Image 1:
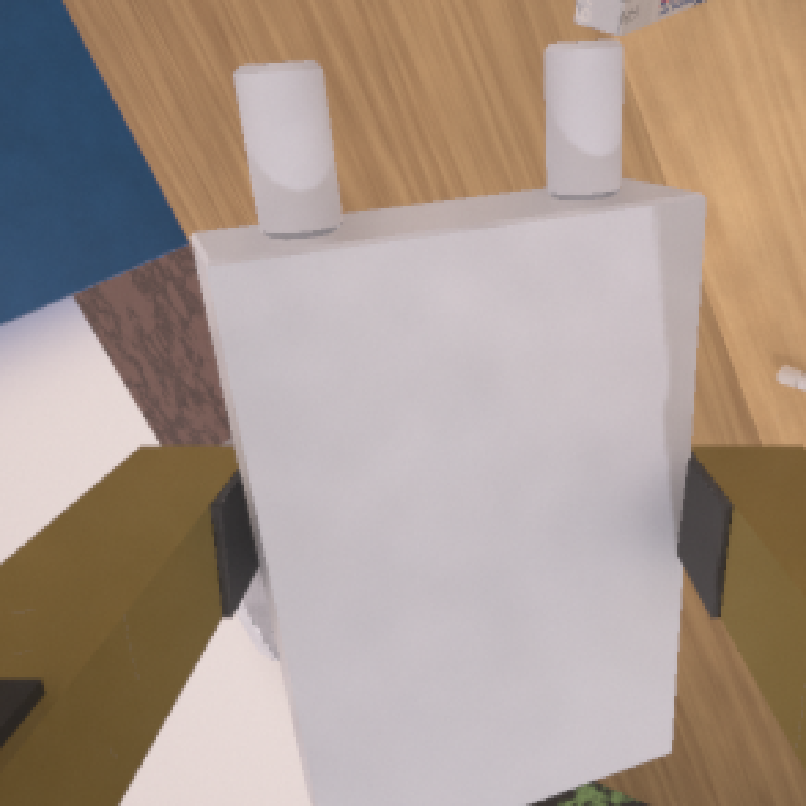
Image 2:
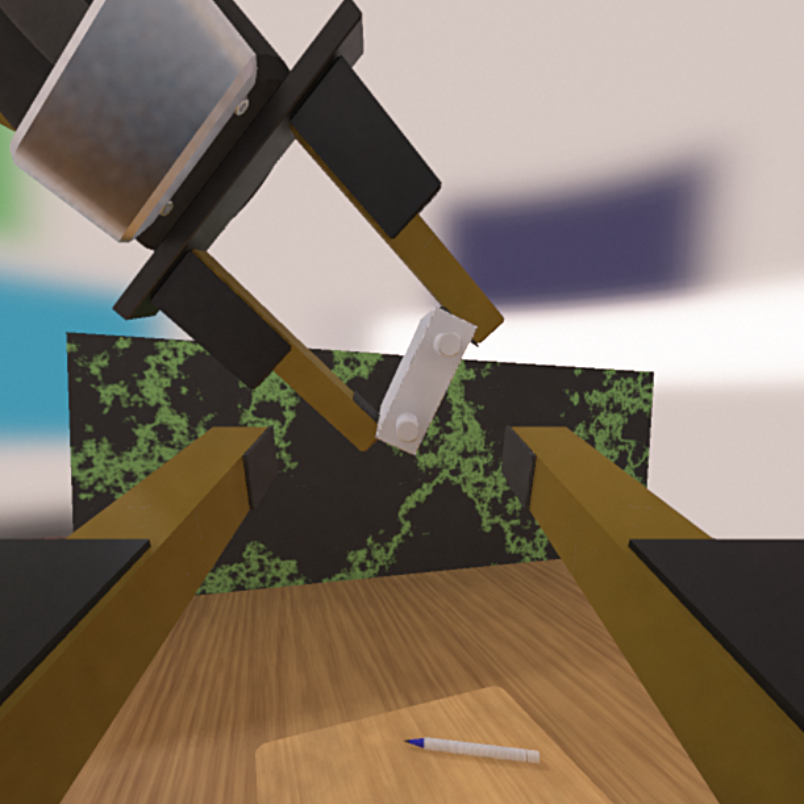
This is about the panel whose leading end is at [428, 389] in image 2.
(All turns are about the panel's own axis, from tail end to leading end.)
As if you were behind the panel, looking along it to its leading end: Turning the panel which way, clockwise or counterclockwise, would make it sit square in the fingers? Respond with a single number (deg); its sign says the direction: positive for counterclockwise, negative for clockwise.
21
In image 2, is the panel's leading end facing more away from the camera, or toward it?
Toward
